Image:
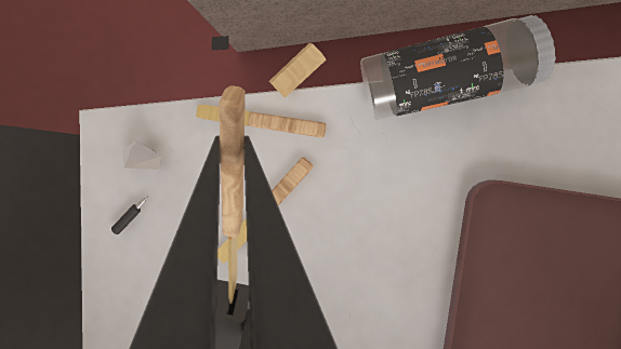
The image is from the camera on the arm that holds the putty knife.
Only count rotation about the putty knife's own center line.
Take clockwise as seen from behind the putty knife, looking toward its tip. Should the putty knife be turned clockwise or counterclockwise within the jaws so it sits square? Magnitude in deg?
counterclockwise, 12°
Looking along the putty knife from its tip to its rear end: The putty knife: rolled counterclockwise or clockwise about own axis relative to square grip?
counterclockwise
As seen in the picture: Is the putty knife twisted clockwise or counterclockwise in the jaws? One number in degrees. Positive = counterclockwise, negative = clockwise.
-12
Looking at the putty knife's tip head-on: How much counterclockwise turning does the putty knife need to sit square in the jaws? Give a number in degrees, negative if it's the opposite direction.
-12
